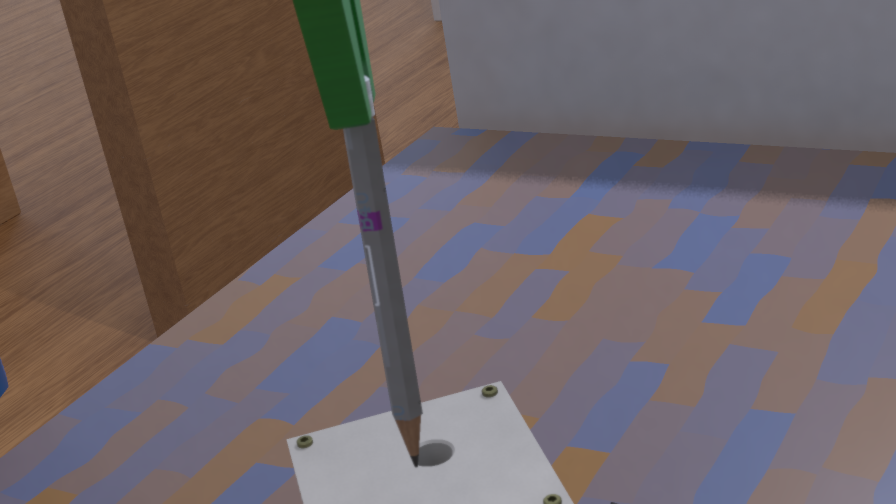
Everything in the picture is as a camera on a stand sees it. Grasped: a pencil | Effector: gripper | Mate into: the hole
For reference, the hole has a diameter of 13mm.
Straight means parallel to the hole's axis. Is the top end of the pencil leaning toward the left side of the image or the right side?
Right side
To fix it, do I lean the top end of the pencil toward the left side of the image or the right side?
Left side
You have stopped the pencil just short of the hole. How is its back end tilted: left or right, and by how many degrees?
Right, 2°
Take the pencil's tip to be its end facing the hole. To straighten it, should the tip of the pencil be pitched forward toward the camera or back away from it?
The tip should be pitched back away from the camera.
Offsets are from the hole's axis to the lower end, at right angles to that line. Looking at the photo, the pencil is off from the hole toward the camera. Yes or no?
Yes
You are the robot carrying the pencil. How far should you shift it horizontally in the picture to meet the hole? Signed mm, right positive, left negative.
+5.4 mm
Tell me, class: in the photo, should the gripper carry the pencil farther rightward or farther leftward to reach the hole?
It should carry it farther rightward.
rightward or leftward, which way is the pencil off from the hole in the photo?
leftward
